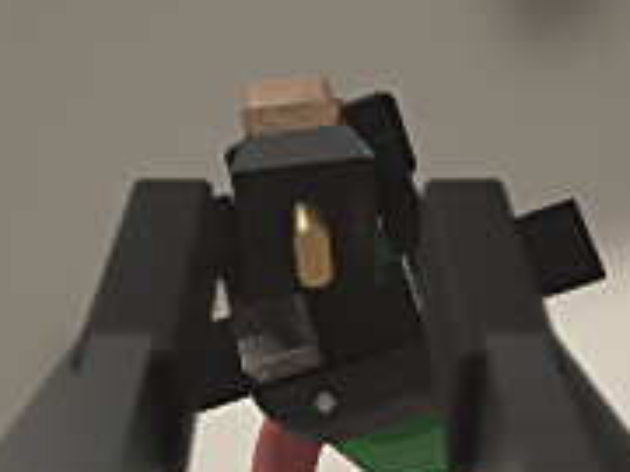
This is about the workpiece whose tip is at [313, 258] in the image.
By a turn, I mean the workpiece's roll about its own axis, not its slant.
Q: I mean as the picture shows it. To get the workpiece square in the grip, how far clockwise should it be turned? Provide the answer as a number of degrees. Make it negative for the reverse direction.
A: -13.7
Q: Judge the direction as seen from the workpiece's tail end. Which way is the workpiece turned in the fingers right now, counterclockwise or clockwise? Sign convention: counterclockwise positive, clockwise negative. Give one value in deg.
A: +13.7
